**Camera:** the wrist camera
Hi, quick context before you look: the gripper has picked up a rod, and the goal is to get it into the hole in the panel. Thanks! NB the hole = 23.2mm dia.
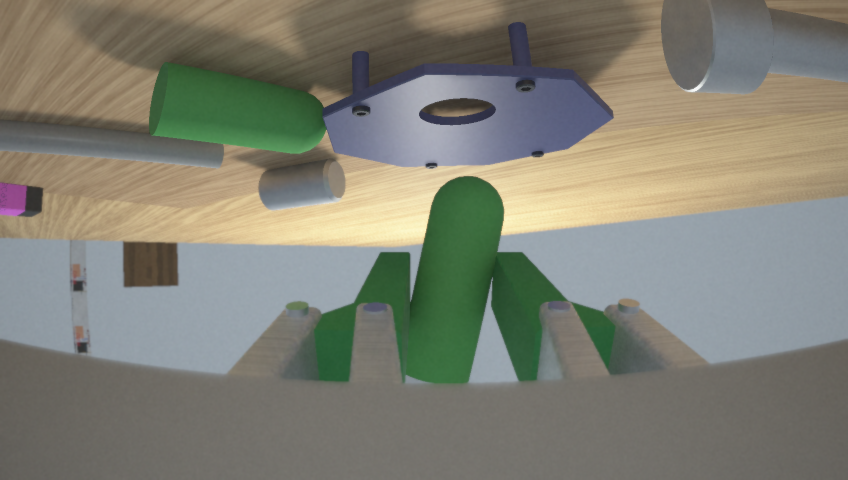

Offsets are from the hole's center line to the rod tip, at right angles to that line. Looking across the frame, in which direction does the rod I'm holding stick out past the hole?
To the right.
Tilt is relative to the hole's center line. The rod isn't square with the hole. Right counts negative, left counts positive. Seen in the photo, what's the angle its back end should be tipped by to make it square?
-15°
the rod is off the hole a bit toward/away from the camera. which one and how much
away, 4.0 mm
